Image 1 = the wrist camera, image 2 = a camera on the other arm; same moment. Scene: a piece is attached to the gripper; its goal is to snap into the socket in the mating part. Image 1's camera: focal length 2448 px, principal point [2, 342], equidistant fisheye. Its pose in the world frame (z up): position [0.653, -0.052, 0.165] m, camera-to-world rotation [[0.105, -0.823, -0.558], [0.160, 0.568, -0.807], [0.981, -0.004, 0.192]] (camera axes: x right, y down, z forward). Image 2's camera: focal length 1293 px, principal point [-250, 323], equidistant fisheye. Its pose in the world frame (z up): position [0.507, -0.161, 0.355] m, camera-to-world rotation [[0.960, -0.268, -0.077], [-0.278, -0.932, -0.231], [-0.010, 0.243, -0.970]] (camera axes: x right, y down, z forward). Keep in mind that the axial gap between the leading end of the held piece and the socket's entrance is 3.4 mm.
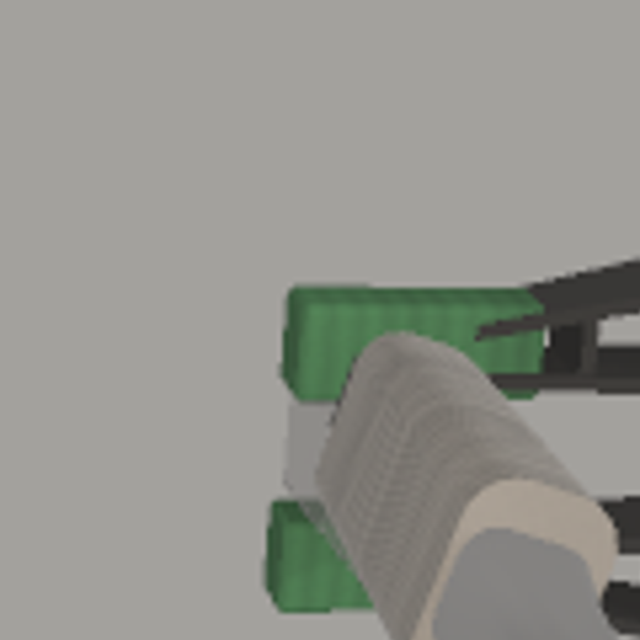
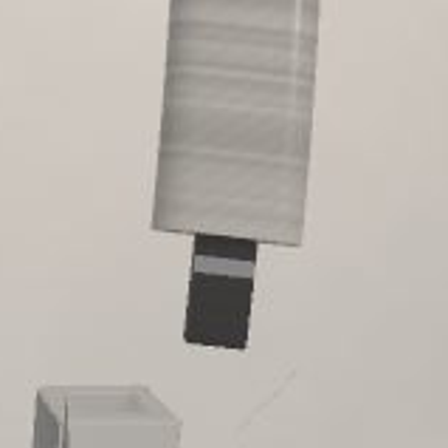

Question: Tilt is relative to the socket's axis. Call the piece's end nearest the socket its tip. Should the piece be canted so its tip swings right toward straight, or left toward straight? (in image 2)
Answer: Right

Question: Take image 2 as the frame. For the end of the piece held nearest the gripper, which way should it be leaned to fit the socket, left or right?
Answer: left

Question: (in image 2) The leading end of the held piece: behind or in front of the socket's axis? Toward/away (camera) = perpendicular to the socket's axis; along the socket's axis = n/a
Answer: Behind

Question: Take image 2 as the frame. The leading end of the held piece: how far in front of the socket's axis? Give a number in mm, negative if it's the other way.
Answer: -12

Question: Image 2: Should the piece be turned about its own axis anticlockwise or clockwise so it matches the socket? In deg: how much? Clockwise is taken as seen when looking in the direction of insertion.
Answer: Anticlockwise, 17°

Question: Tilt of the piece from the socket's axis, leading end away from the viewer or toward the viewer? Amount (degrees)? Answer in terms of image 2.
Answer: Toward, 11°

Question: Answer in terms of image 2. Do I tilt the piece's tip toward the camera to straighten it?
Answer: No.
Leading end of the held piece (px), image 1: [376, 399]
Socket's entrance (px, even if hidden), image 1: [436, 531]
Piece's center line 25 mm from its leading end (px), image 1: [431, 482]
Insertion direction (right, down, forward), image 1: [-0.18, -0.31, 0.93]
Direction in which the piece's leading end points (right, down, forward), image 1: [-0.01, -0.22, 0.98]
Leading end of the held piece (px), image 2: [213, 345]
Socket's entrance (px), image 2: [107, 401]
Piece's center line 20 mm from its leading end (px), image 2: [233, 148]
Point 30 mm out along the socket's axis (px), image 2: [127, 80]
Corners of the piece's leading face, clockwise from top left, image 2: [182, 340], [240, 347], [245, 350], [185, 343]
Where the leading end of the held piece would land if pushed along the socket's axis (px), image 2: [210, 377]
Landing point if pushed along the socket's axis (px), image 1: [363, 386]
